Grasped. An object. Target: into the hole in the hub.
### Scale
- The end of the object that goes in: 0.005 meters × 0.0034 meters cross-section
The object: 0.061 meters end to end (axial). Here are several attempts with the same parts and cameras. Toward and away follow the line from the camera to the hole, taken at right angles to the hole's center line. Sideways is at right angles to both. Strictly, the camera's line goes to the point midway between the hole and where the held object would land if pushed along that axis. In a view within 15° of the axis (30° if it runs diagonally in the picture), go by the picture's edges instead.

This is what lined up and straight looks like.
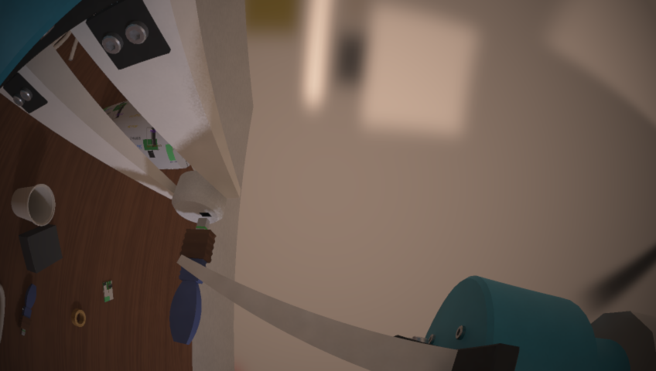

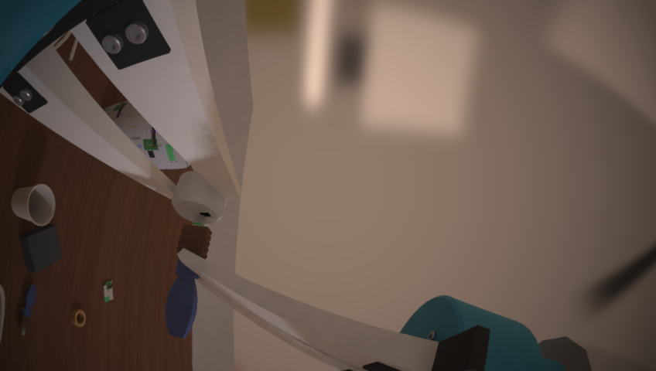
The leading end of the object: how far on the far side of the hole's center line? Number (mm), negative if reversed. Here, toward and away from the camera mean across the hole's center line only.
2.4
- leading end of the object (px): (200, 216)
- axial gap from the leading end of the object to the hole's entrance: 0.4 mm

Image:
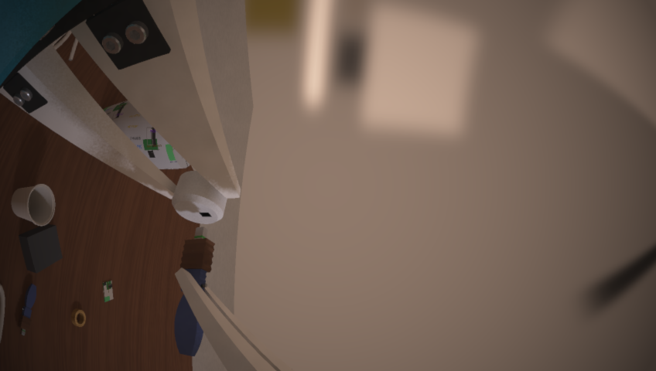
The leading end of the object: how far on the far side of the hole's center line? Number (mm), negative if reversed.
0.2
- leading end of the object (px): (202, 228)
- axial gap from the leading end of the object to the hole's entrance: 7.7 mm

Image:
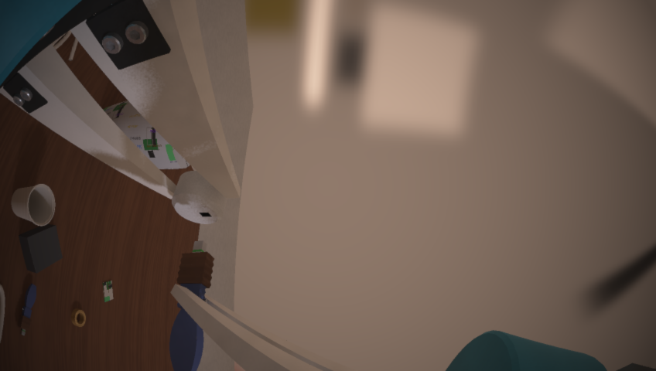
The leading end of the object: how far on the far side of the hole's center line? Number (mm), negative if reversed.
-3.4
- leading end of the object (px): (200, 242)
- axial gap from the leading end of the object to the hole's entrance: 16.3 mm

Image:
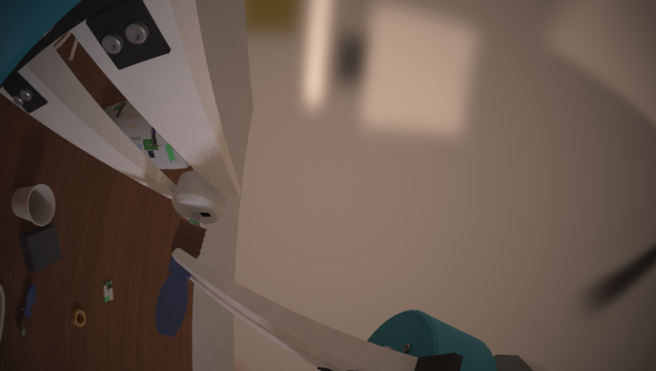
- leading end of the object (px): (196, 214)
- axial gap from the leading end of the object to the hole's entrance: 1.0 mm

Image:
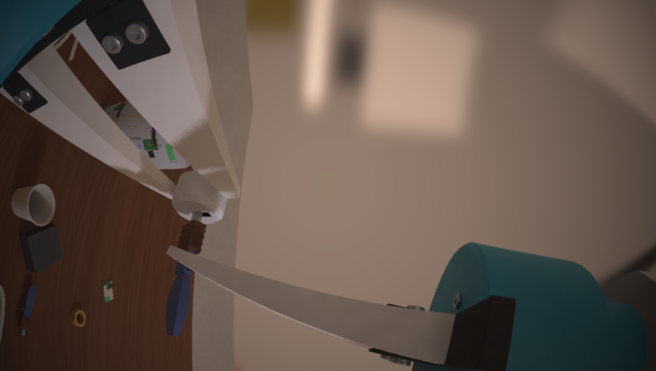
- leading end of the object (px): (197, 213)
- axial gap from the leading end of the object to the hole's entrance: 0.4 mm

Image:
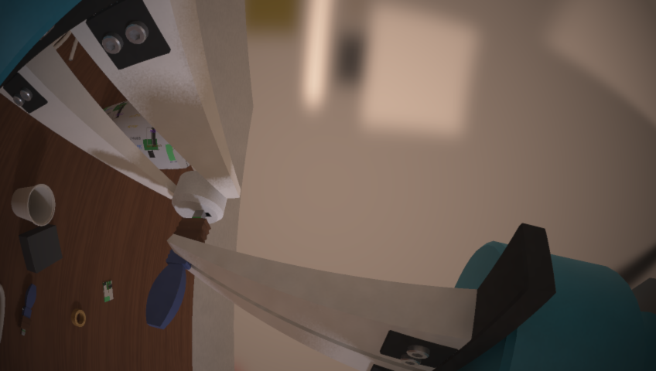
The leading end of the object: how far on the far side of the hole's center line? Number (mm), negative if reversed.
-2.1
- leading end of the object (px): (200, 212)
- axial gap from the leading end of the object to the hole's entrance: 0.6 mm

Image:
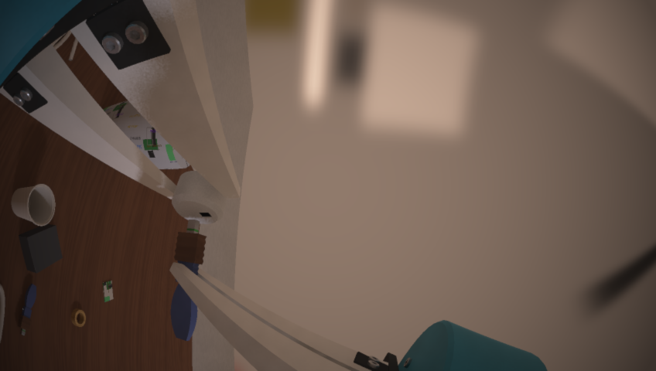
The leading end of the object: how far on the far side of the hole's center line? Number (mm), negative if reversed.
3.8
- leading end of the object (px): (194, 220)
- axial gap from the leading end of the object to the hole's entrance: 3.1 mm
